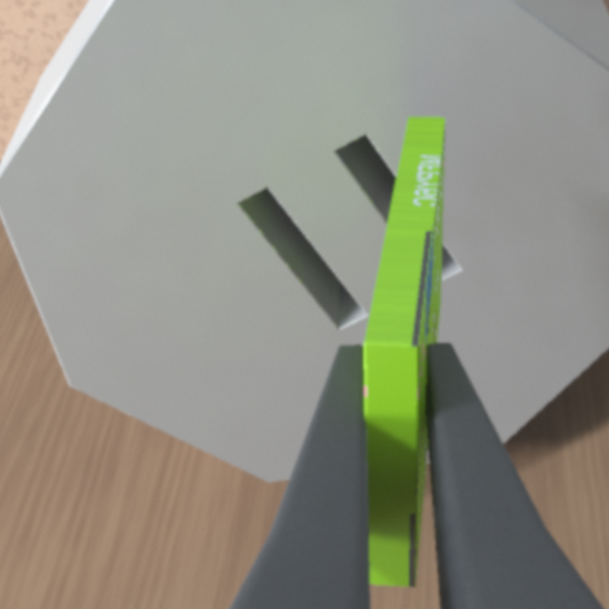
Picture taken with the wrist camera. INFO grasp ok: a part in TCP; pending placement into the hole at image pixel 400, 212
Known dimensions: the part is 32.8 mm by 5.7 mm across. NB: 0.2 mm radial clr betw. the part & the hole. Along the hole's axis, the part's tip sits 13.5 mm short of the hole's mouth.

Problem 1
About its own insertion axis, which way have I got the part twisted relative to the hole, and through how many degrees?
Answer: Clockwise, through 30 degrees.
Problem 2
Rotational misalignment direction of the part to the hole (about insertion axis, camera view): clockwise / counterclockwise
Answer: clockwise
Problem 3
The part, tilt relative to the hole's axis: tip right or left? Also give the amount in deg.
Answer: Right, 6 degrees
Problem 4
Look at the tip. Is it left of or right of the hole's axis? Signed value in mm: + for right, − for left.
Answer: 4
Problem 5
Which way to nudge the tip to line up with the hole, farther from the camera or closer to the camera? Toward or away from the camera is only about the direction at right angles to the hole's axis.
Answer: Farther
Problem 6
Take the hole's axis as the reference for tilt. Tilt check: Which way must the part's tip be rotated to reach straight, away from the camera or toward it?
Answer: The tip must be rotated 9° toward the camera.
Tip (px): (425, 211)
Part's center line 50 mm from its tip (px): (402, 383)
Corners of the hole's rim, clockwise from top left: (335, 151), (366, 134), (460, 269), (431, 284)
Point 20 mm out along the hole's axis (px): (405, 281)
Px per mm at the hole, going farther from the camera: 4.7
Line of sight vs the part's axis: 25 degrees
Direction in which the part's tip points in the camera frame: [0.11, -0.44, 0.89]
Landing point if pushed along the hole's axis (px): (420, 168)
